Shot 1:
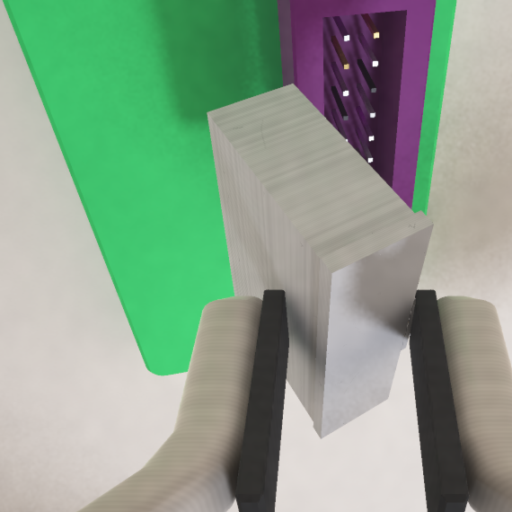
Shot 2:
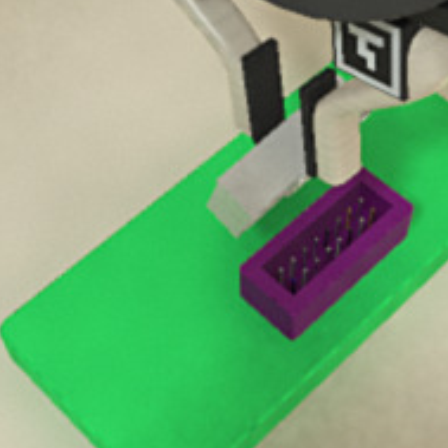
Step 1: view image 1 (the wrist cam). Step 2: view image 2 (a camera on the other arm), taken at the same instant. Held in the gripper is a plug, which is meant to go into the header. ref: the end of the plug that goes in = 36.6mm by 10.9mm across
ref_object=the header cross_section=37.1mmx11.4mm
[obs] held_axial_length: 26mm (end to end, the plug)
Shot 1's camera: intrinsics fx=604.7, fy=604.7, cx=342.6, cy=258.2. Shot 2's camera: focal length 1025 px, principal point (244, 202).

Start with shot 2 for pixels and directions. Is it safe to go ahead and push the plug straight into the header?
Not yet. Swing the plug's back end 11 degrees left and 19 degrees farther from the camera, pivoting on its leading end. Move the plug 14 mm right and 10 mm closer to the camera. Then guide it straight in.
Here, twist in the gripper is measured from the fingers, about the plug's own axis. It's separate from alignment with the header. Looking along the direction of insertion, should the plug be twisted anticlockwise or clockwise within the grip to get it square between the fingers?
anticlockwise
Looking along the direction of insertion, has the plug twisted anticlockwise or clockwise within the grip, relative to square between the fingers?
clockwise
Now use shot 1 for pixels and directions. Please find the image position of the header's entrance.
(361, 133)
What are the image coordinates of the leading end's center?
(258, 206)
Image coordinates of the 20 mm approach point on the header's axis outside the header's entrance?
(397, 219)
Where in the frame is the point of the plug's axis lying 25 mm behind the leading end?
(360, 342)
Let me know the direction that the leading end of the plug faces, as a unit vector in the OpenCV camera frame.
[-0.54, -0.68, 0.49]
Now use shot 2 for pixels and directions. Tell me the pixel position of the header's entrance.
(328, 236)
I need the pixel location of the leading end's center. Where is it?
(274, 174)
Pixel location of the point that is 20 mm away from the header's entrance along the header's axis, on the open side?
(333, 191)
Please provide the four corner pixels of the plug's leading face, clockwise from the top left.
(206, 205), (311, 113), (341, 145), (236, 238)
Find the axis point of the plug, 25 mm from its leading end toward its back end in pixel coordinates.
(295, 146)
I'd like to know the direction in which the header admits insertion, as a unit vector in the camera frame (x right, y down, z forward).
[0.01, 0.55, 0.84]
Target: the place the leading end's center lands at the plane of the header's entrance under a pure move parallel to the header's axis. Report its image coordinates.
(274, 200)
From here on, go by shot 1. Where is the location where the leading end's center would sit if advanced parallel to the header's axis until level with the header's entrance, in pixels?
(249, 157)
